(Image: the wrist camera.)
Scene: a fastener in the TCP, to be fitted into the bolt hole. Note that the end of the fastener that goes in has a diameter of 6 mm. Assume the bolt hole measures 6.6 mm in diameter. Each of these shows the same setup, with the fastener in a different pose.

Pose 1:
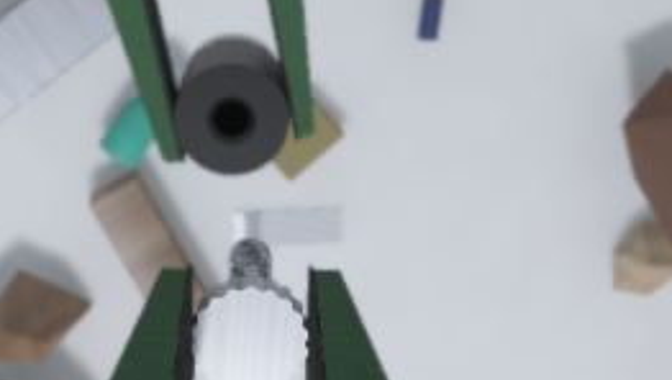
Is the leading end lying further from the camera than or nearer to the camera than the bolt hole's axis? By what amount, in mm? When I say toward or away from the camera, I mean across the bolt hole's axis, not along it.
4.4 mm further
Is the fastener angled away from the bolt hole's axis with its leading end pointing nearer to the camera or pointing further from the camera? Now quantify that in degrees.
0°

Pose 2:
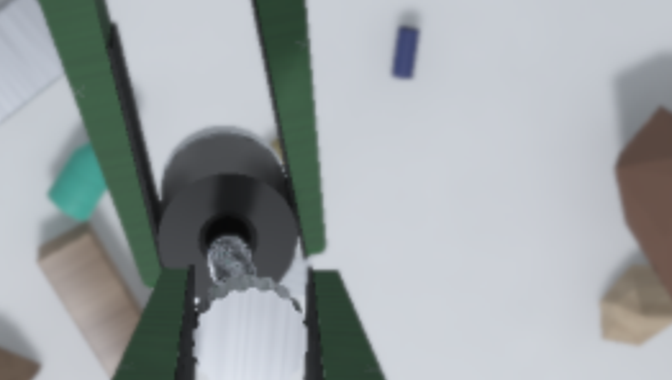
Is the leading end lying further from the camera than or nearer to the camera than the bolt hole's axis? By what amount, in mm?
0.2 mm further
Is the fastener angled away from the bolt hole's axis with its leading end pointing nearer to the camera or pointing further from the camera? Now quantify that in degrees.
1° nearer

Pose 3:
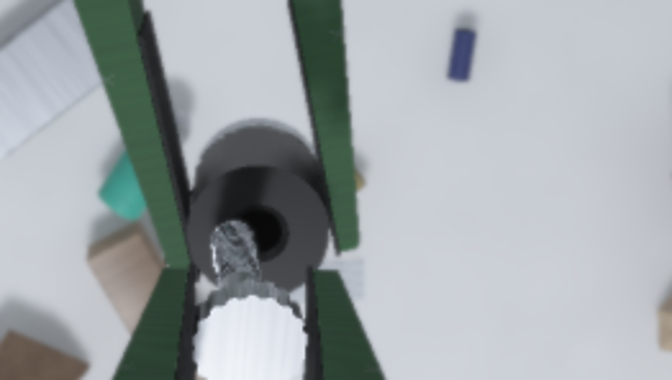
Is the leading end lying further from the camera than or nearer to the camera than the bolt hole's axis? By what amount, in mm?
0.2 mm further
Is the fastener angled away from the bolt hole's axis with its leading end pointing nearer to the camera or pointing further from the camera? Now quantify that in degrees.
6° nearer

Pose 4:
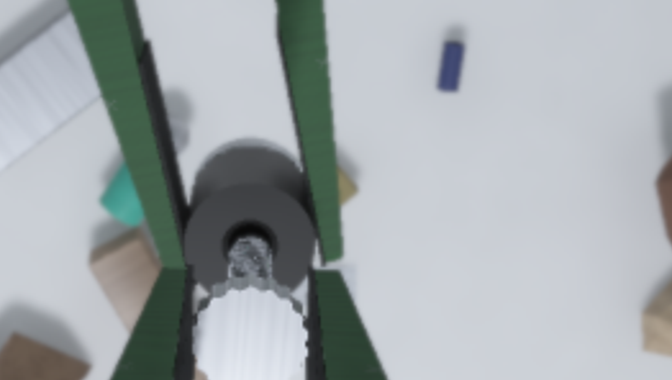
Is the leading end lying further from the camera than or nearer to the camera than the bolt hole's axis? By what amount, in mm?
4.7 mm nearer
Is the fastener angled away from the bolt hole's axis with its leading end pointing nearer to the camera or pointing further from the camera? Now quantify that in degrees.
0°
